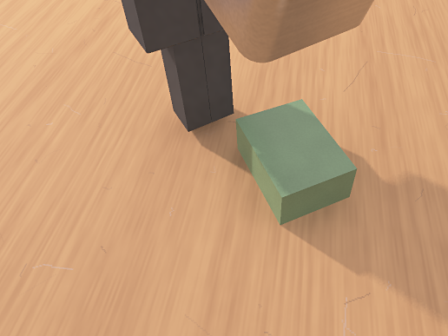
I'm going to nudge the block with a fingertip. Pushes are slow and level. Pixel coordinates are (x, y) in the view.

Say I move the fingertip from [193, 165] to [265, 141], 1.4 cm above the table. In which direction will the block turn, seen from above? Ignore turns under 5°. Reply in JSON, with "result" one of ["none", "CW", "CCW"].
{"result": "CW"}
